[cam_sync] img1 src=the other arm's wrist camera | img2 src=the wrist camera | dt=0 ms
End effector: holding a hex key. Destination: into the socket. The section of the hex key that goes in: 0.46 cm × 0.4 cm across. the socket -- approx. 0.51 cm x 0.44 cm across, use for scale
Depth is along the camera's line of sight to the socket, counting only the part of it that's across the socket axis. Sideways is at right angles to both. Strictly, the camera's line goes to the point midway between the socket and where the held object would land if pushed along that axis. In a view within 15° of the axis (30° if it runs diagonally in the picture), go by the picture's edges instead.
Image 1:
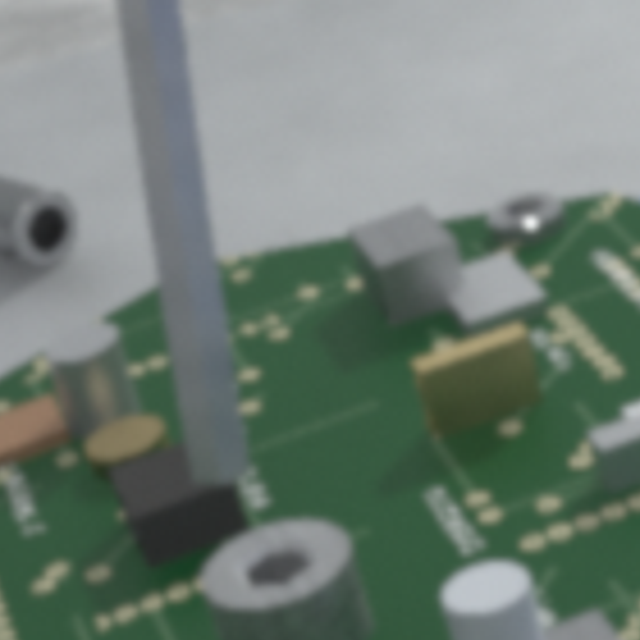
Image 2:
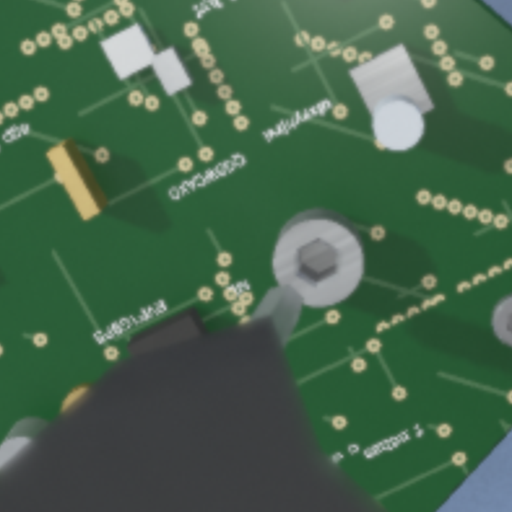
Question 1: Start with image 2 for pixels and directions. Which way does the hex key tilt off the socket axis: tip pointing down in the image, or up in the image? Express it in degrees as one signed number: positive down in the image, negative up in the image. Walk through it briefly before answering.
Tip at (284, 302)
10 mm back along its center line: (275, 318)
If it were straight, that would be at (280, 326)
The difference has a component of 8.2 px up in the image
At about 8.85 px/mm, that's 8.2 / 8.85 = 0.9 mm
Its rear end leans asin(0.9 / 10) = 5° that way, so its tip points down in the image
=> 5

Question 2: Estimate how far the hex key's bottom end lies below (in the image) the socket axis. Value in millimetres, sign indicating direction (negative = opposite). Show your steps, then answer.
Tip at (284, 302), socket at (318, 263)
Gap along the axis ≈ 5.5 mm
Pushed straight in, it lands at (286, 290)
Its miss has a component of 27.3 px down in the image
Scale that way ≈ 8.16 px/mm
Offset = 27.3 / 8.16 = 3.3 mm
=> 3.3

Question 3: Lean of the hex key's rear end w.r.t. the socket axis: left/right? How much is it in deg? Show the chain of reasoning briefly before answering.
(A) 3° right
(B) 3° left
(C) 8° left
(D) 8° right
Tip at (284, 302)
10 mm back along its center line: (275, 318)
If it were straight, that would be at (280, 326)
The difference has a component of 4.8 px left
At about 9.22 px/mm, that's 4.8 / 9.22 = 0.5 mm
Its rear end leans asin(0.5 / 10) = 3° that way, so its tip points right
=> B
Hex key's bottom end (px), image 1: (221, 471)
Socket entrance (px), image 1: (275, 563)
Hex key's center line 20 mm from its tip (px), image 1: (177, 203)
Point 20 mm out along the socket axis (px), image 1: (201, 306)
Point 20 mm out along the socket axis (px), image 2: (313, 307)
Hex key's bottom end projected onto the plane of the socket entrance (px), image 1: (241, 538)
